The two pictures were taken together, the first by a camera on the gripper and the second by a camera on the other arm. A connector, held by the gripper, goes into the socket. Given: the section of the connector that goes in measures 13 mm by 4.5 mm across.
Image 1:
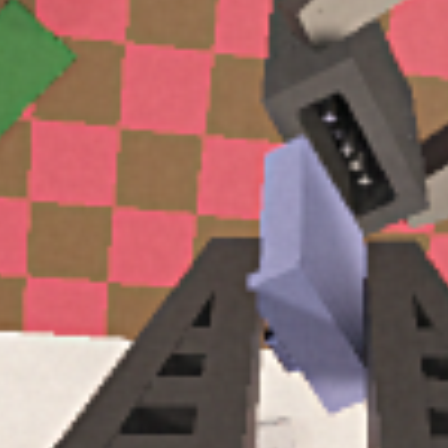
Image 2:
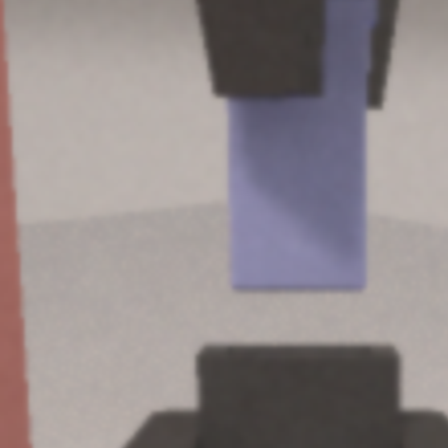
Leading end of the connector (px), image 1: [315, 196]
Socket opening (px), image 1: [347, 156]
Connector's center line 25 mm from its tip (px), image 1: [314, 335]
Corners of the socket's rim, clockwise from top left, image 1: [293, 111], [340, 89], [399, 199], [354, 219]
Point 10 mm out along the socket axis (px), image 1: [349, 201]
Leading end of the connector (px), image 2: [298, 289]
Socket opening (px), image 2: [298, 349]
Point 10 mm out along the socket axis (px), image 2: [298, 242]
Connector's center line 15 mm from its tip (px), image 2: [297, 128]
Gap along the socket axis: 5 mm
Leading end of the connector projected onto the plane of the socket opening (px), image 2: [298, 344]
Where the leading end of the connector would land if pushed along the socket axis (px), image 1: [315, 172]
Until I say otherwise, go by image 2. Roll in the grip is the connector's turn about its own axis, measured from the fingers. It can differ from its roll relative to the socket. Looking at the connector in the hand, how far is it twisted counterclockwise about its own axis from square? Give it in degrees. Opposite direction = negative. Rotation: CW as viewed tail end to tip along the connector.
29
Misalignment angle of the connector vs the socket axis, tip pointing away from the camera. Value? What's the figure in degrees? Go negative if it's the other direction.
0
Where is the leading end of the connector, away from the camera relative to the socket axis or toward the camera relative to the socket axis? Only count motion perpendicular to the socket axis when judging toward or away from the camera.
Away
